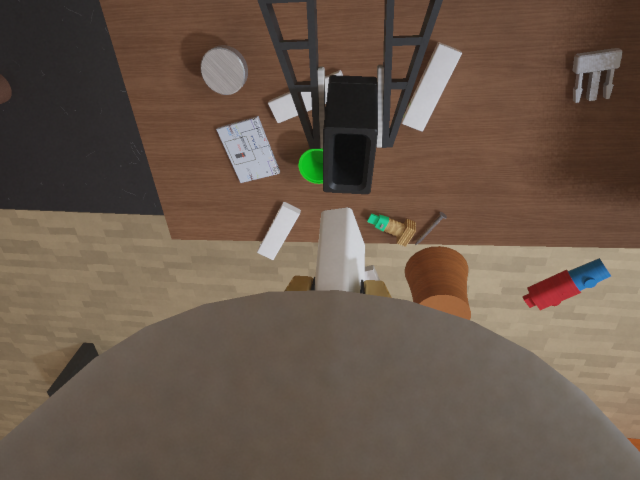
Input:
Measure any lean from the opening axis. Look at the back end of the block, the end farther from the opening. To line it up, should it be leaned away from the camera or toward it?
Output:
Toward it
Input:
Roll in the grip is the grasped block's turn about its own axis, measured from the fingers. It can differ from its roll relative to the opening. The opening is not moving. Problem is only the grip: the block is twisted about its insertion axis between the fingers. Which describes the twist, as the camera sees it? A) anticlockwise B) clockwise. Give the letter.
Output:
A
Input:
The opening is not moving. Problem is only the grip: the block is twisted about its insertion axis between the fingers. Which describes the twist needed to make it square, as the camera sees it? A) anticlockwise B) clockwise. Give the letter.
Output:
B
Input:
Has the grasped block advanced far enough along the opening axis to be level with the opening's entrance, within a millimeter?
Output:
No
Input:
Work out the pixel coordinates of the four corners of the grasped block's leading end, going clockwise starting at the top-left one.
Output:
[319, 210], [350, 206], [365, 247], [337, 250]
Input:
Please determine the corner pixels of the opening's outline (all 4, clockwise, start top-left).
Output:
[333, 136], [367, 138], [361, 188], [332, 187]
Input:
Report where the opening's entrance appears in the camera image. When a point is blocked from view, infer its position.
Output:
[348, 164]
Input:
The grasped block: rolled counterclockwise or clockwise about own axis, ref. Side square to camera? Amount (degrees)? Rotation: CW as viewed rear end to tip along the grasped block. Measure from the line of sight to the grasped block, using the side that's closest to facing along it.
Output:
16 deg counterclockwise
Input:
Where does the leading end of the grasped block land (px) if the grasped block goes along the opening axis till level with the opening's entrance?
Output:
[346, 183]
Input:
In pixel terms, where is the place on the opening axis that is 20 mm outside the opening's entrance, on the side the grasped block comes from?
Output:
[346, 208]
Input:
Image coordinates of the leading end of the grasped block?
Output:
[343, 229]
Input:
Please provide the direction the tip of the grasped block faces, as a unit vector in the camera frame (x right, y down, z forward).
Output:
[0.07, -0.80, 0.59]
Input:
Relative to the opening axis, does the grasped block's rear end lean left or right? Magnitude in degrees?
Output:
0 deg
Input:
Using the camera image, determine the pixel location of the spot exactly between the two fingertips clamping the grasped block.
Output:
[337, 299]
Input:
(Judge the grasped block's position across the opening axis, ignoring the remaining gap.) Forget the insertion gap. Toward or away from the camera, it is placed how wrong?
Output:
Too far away from the camera
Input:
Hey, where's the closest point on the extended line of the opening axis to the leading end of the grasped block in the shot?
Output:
[346, 210]
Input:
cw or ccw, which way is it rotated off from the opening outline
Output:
ccw
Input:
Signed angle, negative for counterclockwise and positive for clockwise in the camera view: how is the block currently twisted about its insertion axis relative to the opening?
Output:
-16°
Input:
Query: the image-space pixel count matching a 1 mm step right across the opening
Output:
3.0
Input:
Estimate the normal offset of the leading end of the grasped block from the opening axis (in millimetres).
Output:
9.2
